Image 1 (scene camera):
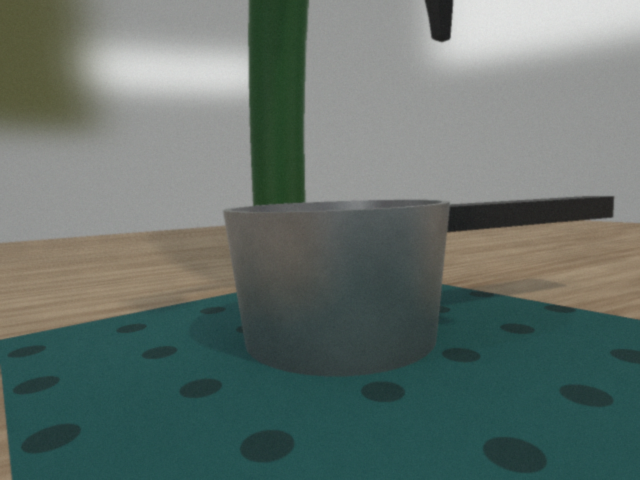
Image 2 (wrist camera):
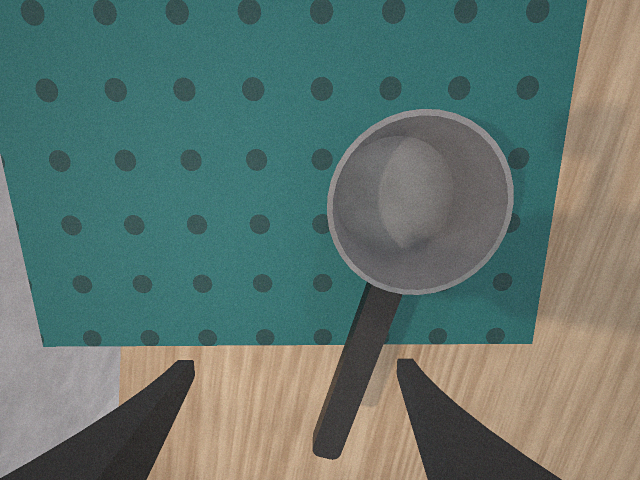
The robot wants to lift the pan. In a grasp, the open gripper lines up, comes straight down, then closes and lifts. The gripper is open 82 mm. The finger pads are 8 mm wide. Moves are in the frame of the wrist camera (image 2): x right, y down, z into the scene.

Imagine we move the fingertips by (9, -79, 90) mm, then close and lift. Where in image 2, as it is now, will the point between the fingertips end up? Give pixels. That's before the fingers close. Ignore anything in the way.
(318, 199)

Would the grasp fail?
No.
